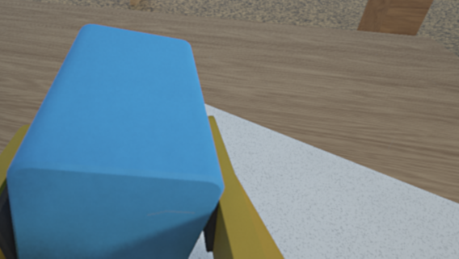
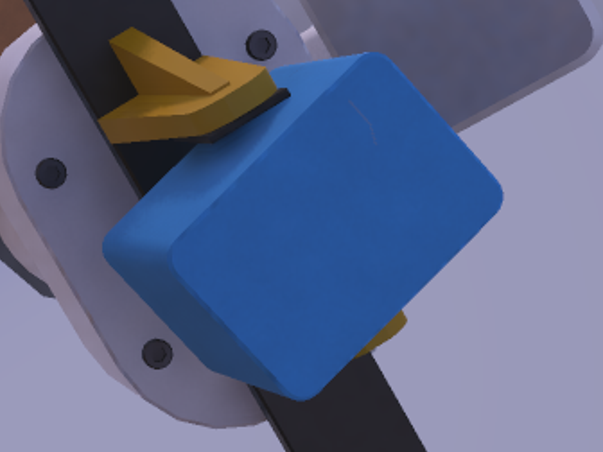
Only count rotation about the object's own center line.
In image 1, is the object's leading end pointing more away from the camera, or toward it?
away
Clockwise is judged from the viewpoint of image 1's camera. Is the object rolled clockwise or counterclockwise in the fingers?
clockwise
